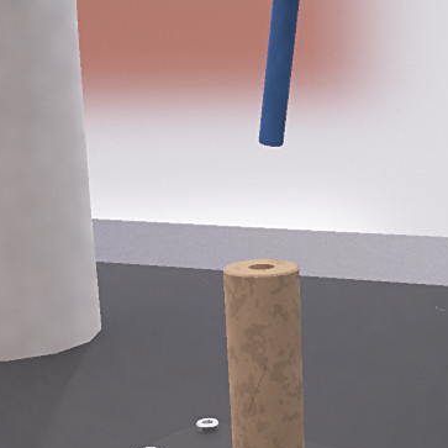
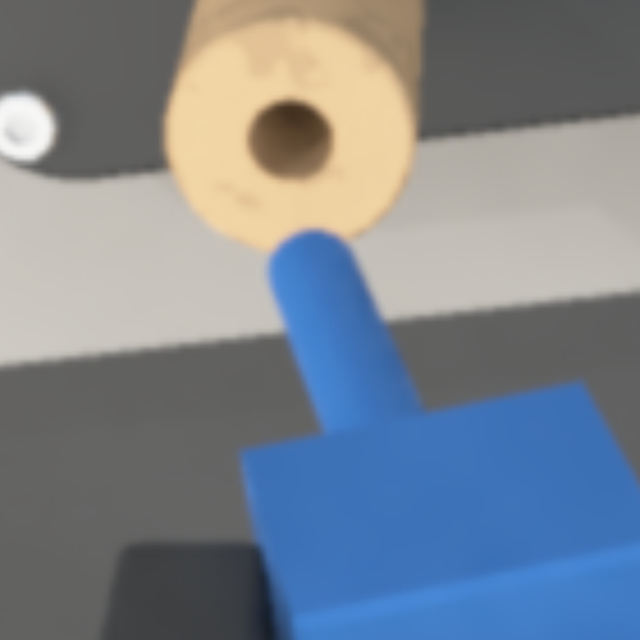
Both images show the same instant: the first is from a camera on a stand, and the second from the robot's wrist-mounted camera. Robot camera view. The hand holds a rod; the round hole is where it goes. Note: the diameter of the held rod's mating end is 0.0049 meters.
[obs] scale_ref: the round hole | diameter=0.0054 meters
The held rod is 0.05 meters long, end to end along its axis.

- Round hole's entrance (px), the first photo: x=261, y=266
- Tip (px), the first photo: x=270, y=143
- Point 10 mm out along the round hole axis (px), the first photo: x=259, y=217
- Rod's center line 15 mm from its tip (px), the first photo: x=279, y=64
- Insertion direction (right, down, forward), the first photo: [0.02, 0.95, 0.30]
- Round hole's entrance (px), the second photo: x=290, y=140
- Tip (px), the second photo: x=311, y=268
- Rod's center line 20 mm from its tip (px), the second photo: x=375, y=425
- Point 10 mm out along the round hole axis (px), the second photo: x=281, y=199
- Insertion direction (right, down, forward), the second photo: [0.00, -0.38, 0.93]
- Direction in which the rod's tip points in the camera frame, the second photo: [-0.20, -0.37, 0.91]
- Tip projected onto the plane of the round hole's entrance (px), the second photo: x=330, y=116
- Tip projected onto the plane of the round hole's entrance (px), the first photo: x=275, y=267
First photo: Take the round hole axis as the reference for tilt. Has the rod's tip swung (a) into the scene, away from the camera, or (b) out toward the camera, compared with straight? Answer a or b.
a
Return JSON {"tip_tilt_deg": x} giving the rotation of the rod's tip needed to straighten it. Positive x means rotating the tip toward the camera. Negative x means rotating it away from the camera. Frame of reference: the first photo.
{"tip_tilt_deg": 8}
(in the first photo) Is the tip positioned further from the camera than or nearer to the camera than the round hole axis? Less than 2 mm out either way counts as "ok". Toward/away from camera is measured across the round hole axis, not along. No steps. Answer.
ok
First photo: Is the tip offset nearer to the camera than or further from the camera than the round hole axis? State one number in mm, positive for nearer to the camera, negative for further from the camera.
0.6
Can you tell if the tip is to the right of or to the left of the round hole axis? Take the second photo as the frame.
Right
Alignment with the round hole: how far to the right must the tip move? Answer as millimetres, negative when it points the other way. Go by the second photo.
-2.2
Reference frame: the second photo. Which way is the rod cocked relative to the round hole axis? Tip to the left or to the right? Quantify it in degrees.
11° left
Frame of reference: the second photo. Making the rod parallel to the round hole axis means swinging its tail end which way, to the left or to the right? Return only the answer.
Left
